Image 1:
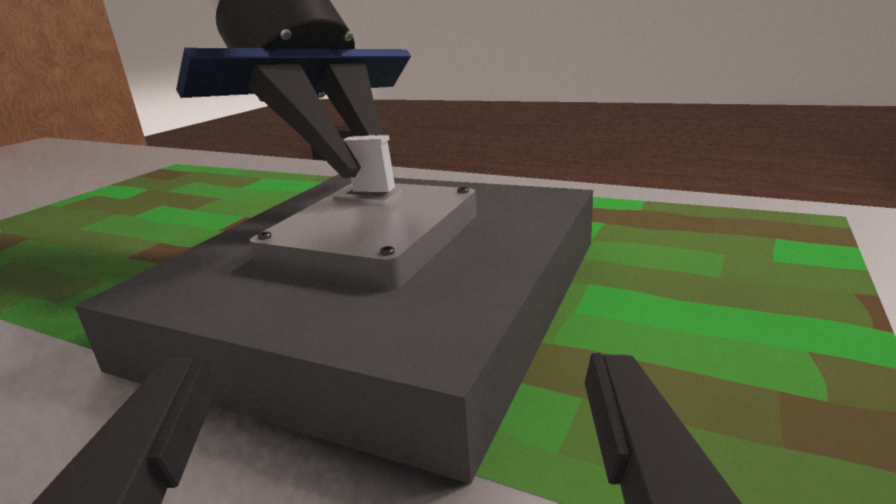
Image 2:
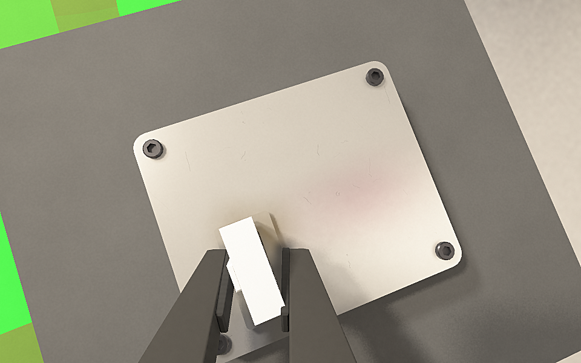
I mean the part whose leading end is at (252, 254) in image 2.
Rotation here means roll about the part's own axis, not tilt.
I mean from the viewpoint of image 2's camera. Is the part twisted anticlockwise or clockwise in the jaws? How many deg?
Anticlockwise, 20 degrees
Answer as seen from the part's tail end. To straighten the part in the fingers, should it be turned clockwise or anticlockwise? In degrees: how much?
Clockwise, 20 degrees
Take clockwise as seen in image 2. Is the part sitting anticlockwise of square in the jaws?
Yes
